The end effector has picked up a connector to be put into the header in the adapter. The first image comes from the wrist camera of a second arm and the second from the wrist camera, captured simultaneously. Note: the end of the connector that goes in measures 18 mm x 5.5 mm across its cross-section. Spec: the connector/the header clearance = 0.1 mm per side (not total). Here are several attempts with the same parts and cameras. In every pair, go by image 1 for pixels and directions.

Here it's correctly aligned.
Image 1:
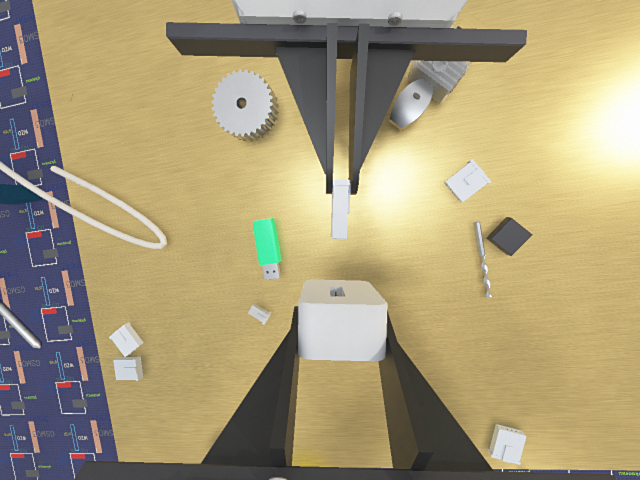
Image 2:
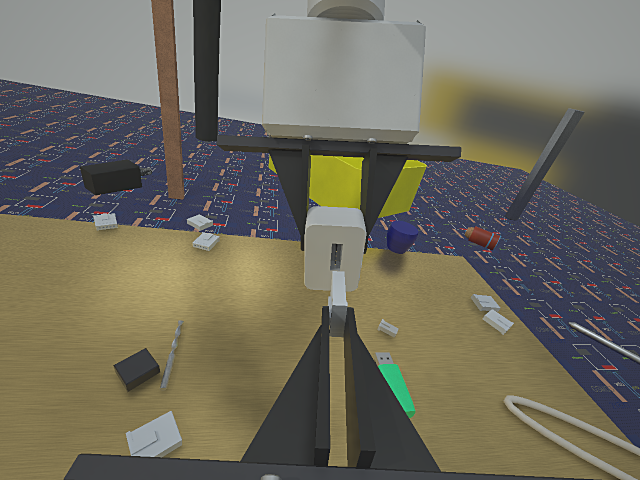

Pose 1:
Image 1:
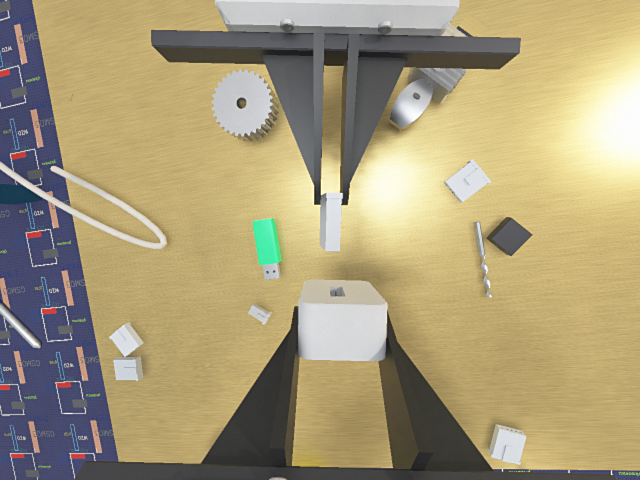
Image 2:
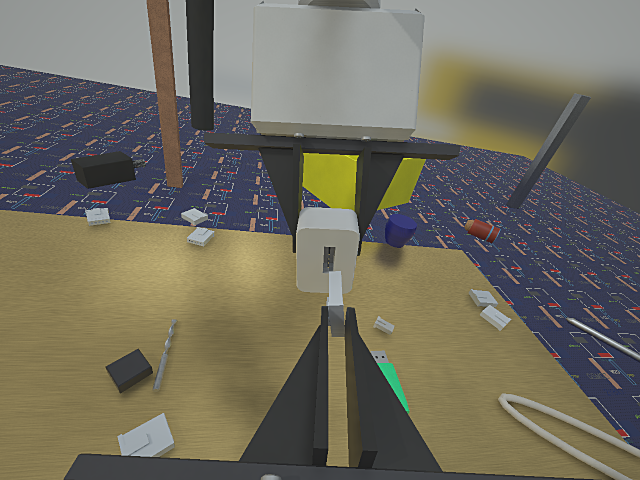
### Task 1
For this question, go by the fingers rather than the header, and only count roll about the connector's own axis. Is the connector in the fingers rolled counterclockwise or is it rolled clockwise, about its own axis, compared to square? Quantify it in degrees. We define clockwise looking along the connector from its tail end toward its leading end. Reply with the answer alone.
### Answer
Counterclockwise, 7.8°
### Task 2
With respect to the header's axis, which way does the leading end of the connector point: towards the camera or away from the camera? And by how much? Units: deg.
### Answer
Away, 2.5°
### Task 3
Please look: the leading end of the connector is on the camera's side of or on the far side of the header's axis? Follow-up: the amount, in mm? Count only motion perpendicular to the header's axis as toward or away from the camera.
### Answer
Far side, 0.3 mm
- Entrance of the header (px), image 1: (336, 291)
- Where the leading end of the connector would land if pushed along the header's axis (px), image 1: (327, 290)
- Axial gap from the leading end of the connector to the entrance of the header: 17.3 mm

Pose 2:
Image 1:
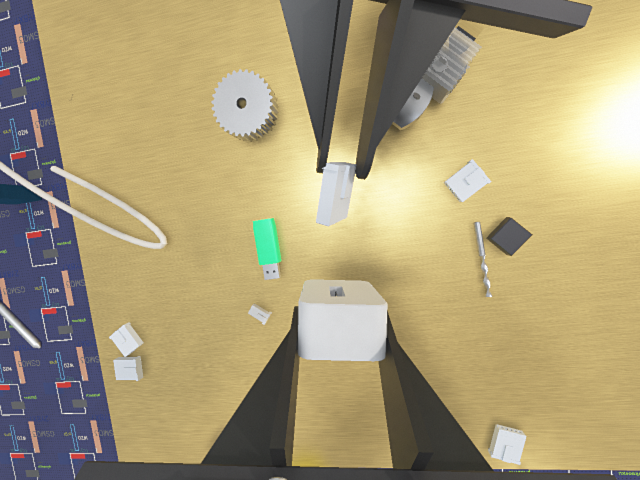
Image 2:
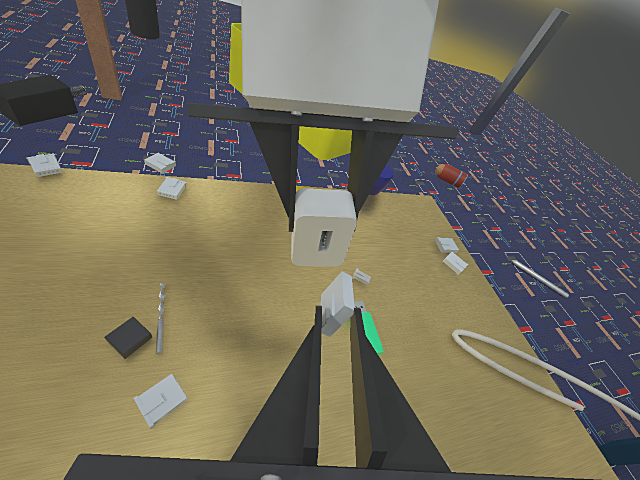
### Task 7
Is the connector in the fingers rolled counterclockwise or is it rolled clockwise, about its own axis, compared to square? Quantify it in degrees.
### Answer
Clockwise, 29.8°
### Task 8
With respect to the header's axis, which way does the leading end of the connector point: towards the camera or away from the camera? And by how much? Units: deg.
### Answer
Away, 16.8°
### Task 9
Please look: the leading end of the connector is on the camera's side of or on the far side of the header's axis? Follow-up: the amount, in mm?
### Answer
Camera's side, 3.3 mm
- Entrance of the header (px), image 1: (336, 291)
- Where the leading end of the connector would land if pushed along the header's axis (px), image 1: (330, 292)
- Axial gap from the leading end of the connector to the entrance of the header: 28.7 mm

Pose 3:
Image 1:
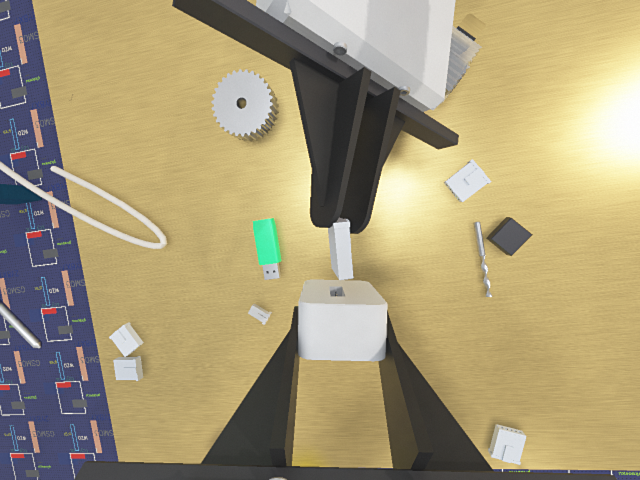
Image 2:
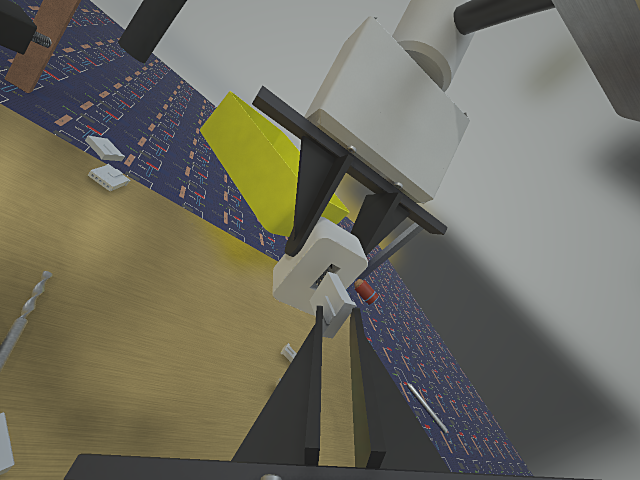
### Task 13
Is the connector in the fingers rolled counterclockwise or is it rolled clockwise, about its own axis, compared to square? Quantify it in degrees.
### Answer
Clockwise, 27.4°
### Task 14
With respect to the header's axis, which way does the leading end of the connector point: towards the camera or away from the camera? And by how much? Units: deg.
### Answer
Away, 7.2°
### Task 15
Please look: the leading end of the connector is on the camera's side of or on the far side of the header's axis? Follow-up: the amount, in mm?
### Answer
Far side, 0.6 mm
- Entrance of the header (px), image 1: (336, 291)
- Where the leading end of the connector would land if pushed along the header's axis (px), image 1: (341, 290)
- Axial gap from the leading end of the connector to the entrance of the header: 7.2 mm

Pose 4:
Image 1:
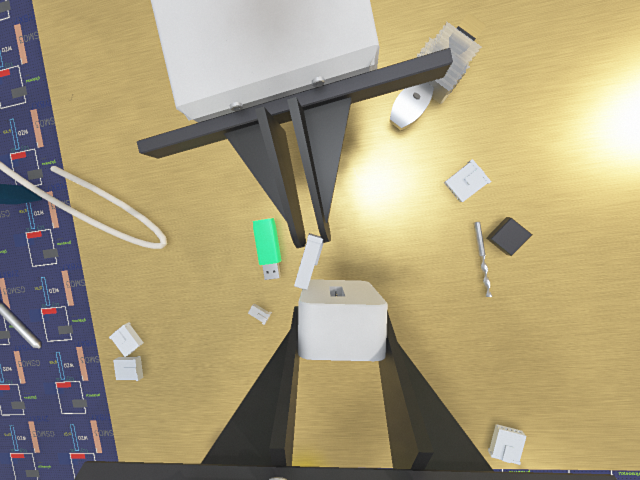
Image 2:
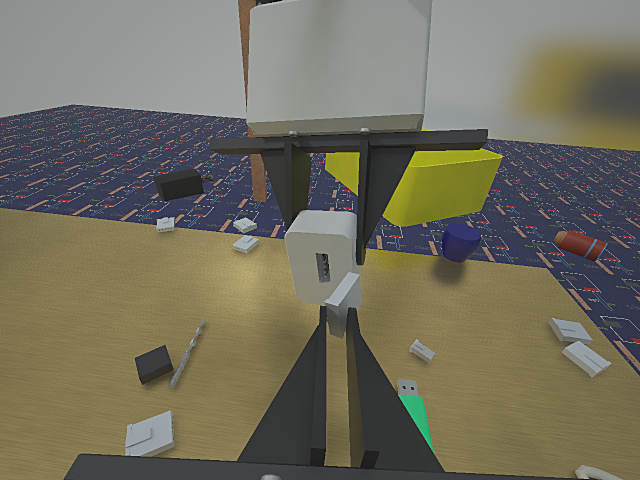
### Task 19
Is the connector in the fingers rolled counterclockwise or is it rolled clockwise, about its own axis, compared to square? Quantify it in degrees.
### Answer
Counterclockwise, 11.4°
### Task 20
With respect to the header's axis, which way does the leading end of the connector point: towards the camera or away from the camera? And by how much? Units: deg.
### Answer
Away, 0.4°
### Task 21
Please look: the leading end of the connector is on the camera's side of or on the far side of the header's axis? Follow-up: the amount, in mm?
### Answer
Far side, 8.9 mm
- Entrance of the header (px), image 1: (336, 291)
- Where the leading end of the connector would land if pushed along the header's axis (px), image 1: (301, 285)
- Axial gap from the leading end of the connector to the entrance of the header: 0.9 mm

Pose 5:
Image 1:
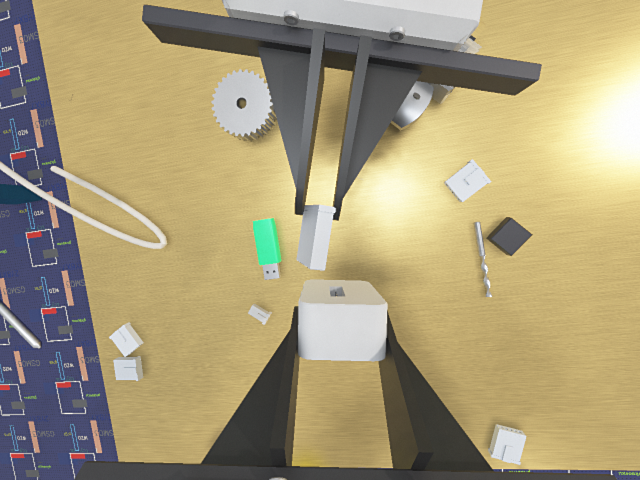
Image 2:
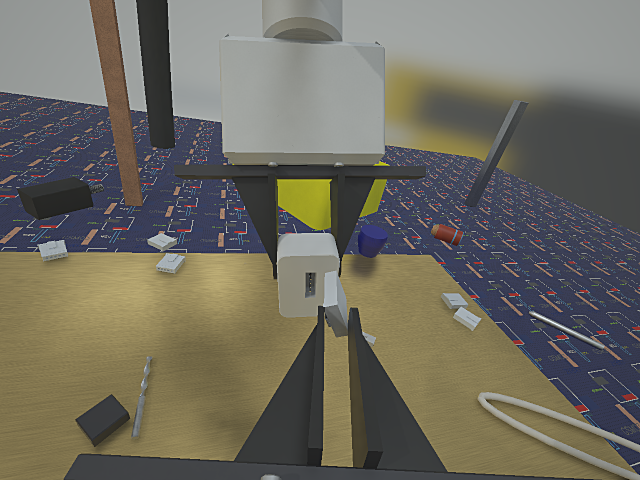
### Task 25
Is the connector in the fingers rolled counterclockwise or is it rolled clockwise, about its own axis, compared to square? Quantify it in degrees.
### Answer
Counterclockwise, 19.7°
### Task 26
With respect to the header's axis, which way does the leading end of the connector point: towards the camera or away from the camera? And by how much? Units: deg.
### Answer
Away, 0.5°
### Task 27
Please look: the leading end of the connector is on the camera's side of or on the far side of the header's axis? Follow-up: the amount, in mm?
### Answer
Camera's side, 11.0 mm
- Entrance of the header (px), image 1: (336, 291)
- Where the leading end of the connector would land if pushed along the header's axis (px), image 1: (308, 296)
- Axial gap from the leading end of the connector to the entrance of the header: 11.8 mm
